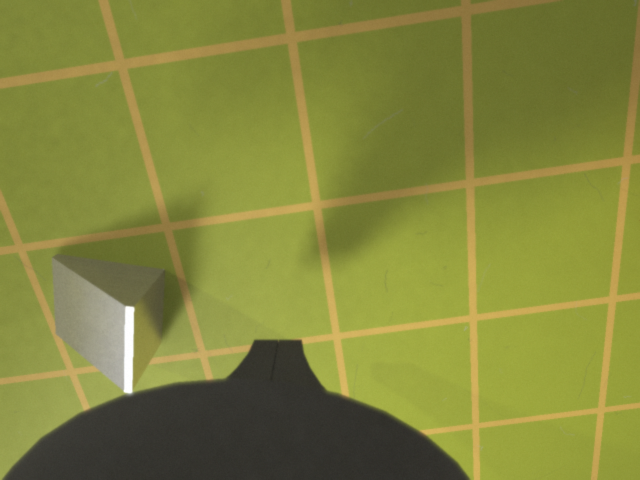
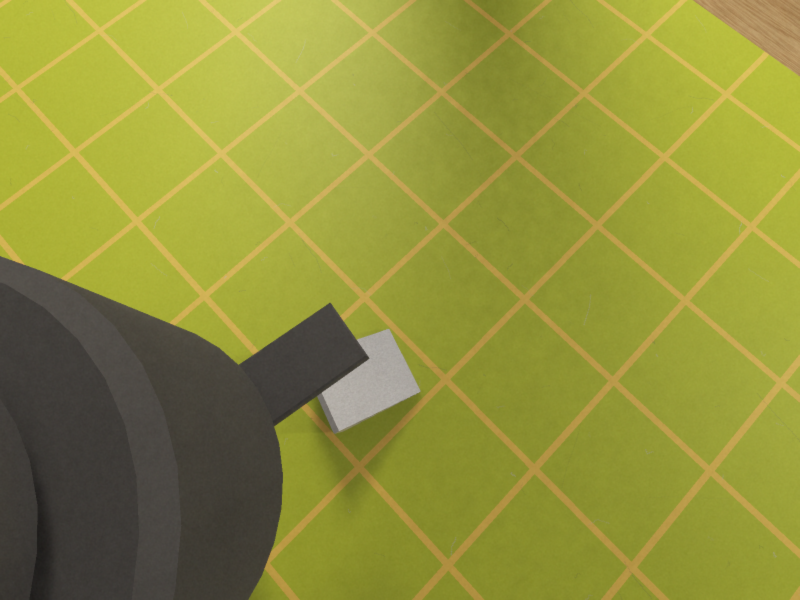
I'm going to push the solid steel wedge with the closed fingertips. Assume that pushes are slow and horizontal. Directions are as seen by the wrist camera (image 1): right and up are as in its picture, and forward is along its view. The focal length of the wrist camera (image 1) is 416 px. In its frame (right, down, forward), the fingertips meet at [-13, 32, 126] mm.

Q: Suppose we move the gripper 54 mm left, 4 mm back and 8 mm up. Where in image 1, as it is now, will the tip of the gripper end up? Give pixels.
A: [93, 320]

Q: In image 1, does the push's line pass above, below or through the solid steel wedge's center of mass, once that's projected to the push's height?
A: Above it

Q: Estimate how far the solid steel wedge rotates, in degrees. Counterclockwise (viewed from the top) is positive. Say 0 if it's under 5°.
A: 24

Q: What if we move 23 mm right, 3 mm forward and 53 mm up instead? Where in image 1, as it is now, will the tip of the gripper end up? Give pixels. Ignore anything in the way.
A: [354, 172]
